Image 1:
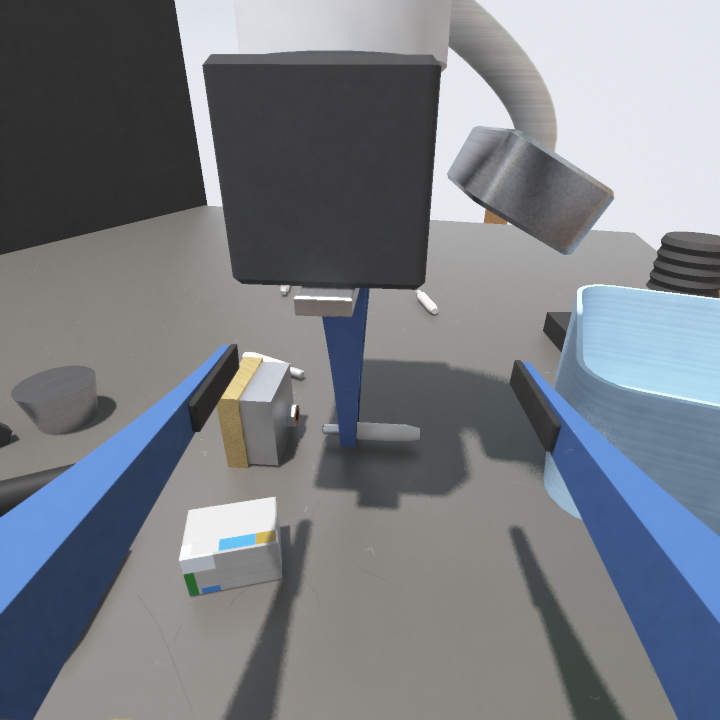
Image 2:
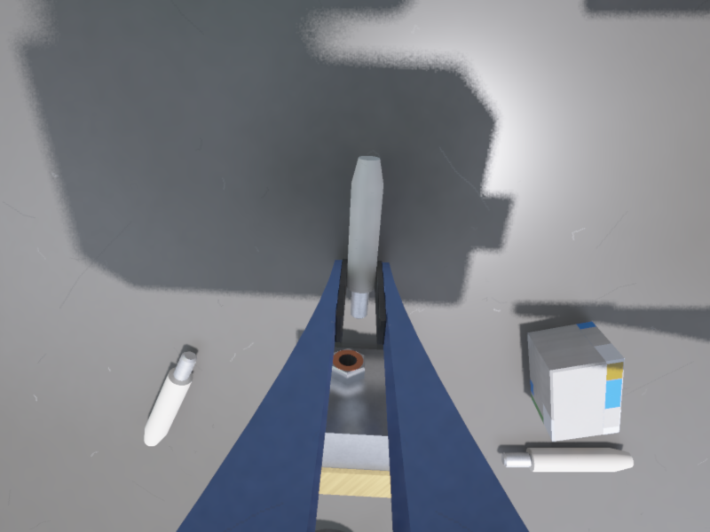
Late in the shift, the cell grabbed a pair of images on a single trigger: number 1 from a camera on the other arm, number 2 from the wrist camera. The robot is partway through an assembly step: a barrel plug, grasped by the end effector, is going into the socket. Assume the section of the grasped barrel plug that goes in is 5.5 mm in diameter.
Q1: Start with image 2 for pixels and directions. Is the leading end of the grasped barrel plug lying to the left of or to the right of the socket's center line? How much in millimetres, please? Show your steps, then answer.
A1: Tip at (358, 315), socket at (347, 360)
Gap along the axis ≈ 13.7 mm
Pushed straight in, it lands at (356, 349)
Its miss has a component of 8.0 px to the right
Scale that way ≈ 3.01 px/mm
Offset = 8.0 / 3.01 = 2.7 mm
Answer: Right, 2.7 mm
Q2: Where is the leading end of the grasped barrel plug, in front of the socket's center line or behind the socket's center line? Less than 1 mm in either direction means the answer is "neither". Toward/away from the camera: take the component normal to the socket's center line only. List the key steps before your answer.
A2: Image 2: tip at (358, 315), socket at (347, 360)
Image 1: tip at (322, 428), socket at (297, 415)
Let g be the gap along the axis, d the offset away from image 2's camera, and s the offset to the right in image 2
s ≈ 2.7 mm
In image 2 it looks 14.2 mm out along the axis: 0.76 g + 0.65 d - 0.01 s = 14.2
In image 1 it looks 6.3 mm across the axis (down is positive): 0.81 d + 0.59 s = 6.3
Solving: g = 13.7 mm, d = 5.8 mm
Answer: Behind
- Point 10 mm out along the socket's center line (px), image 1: (316, 416)
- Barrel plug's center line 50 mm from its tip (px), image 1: (419, 433)
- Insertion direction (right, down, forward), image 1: [-1.00, -0.04, 0.06]
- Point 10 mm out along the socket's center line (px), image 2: (349, 335)
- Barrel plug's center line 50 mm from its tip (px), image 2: (369, 159)
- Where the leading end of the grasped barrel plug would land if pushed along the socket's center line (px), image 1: (296, 427)
